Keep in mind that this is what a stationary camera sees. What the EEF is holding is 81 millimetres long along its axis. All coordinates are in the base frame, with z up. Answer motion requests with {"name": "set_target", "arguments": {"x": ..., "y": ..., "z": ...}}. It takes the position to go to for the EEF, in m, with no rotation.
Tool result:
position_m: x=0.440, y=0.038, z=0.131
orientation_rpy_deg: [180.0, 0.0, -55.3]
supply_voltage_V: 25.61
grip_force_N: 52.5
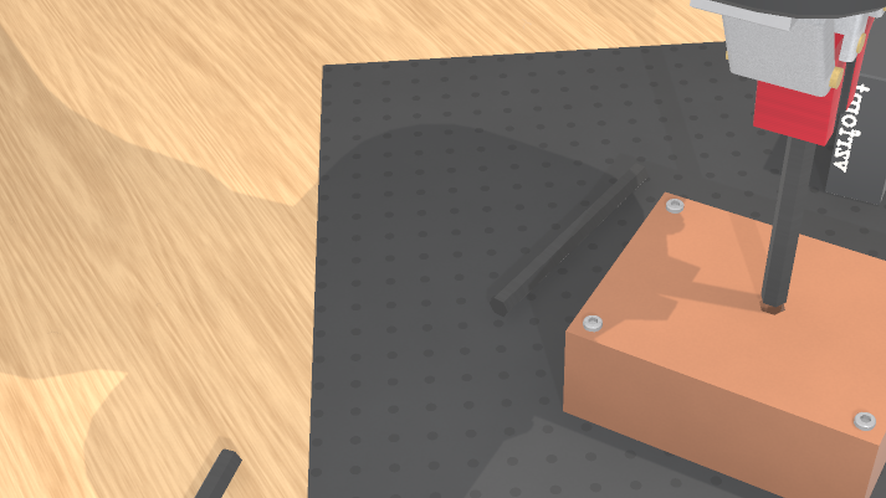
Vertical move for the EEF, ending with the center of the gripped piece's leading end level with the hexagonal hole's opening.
{"name": "set_target", "arguments": {"x": 0.440, "y": 0.038, "z": 0.128}}

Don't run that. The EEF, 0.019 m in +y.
{"name": "set_target", "arguments": {"x": 0.440, "y": 0.057, "z": 0.131}}

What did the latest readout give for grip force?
52.5 N
